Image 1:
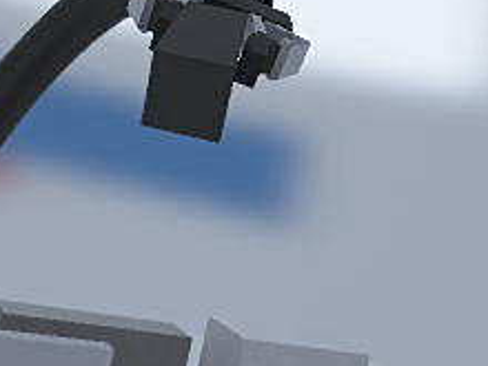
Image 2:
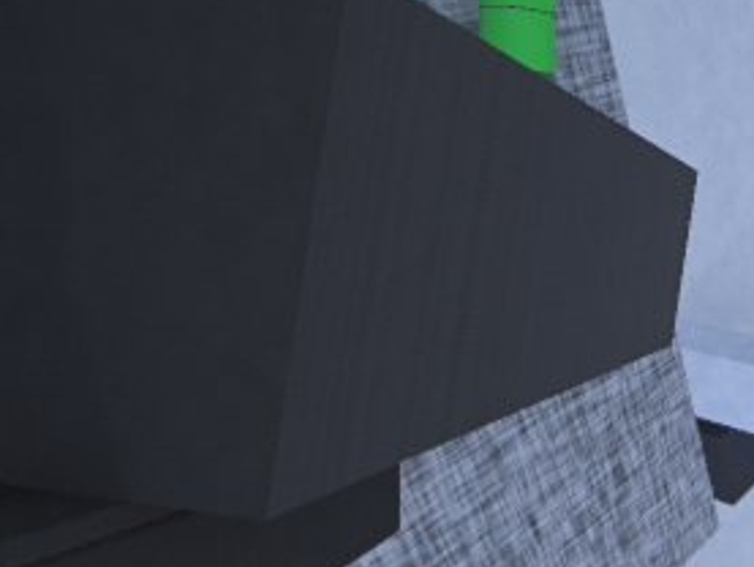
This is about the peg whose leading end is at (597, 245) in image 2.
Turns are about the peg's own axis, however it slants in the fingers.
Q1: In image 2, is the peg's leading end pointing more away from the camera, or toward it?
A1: away

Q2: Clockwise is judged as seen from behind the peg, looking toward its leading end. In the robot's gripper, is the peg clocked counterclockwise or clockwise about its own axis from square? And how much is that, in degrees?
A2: 8.5 degrees clockwise

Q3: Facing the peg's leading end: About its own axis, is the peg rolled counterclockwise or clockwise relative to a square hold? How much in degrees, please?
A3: 8.5 degrees counterclockwise

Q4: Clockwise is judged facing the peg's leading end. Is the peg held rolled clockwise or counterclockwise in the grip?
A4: counterclockwise

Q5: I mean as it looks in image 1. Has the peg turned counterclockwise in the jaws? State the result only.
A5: yes
